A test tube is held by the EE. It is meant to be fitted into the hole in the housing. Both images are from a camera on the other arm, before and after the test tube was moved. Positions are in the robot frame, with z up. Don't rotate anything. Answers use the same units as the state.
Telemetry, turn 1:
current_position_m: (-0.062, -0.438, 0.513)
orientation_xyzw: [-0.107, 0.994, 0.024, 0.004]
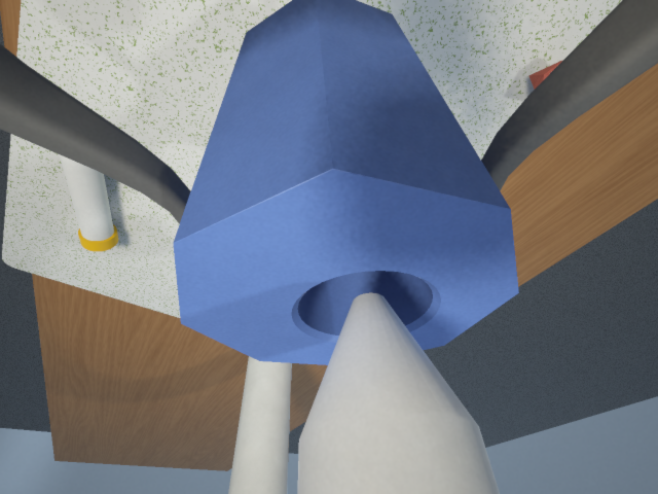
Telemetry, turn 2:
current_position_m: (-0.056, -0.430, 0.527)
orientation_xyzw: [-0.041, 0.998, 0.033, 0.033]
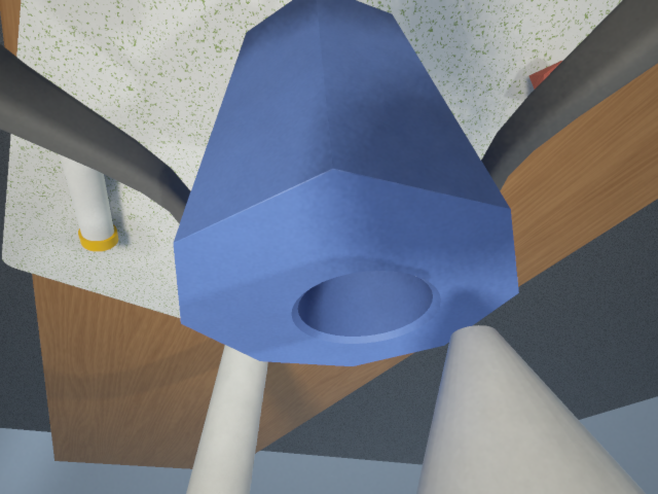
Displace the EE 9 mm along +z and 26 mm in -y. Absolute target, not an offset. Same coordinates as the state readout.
(-0.056, -0.456, 0.536)
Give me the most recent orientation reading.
[-0.041, 0.998, 0.033, 0.033]
